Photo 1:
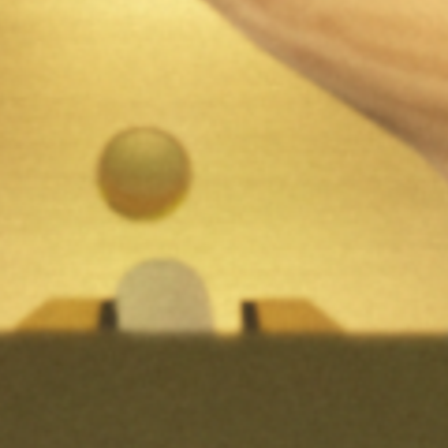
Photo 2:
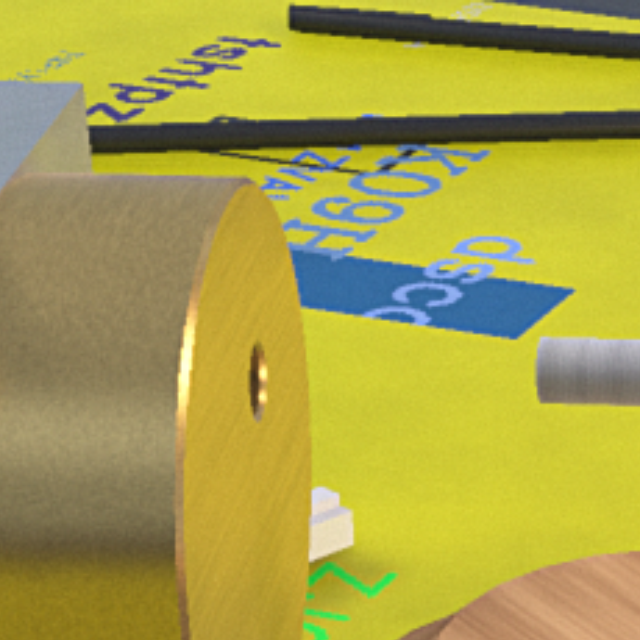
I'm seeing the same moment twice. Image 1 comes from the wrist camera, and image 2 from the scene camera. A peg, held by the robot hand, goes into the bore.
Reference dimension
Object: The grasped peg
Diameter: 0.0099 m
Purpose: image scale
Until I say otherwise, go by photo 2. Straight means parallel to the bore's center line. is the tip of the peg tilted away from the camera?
yes

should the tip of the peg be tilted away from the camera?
no

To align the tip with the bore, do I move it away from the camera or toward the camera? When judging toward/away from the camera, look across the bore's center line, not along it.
Away

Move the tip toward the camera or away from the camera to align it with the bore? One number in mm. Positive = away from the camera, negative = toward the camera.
4.0

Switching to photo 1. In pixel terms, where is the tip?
x=161, y=304

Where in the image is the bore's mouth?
x=143, y=174

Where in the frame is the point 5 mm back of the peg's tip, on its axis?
x=163, y=319

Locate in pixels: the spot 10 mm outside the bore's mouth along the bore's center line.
x=142, y=192

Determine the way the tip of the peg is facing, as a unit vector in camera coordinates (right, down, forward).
[-0.07, -0.32, 0.94]

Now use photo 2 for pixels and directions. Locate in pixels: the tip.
x=541, y=370

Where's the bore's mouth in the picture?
x=258, y=381

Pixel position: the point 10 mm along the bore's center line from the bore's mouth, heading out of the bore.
x=325, y=382

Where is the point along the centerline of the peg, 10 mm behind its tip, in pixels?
x=608, y=372

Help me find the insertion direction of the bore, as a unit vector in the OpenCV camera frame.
[-1.00, -0.02, -0.03]

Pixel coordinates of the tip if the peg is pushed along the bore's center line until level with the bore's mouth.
x=252, y=363

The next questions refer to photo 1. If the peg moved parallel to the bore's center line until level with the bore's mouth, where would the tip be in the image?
x=165, y=205
